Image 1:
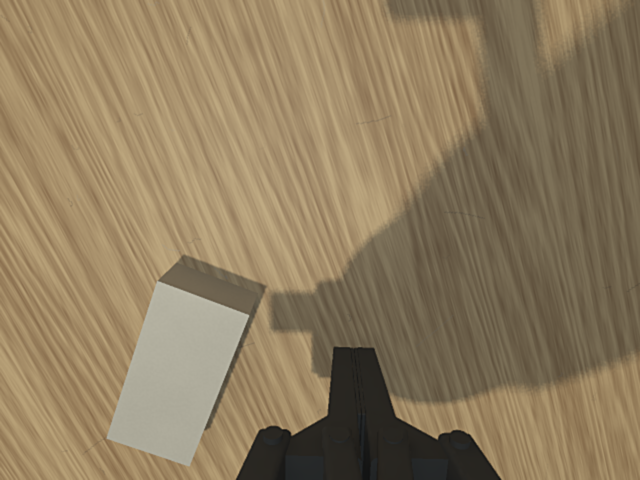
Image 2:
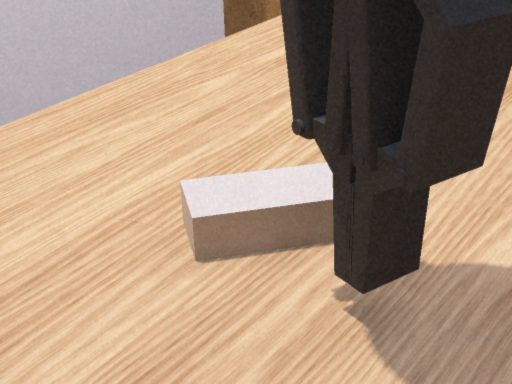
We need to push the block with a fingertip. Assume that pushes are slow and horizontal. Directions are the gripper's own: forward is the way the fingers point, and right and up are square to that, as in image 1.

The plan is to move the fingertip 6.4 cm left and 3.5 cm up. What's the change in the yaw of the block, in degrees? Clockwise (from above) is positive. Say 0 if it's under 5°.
-54
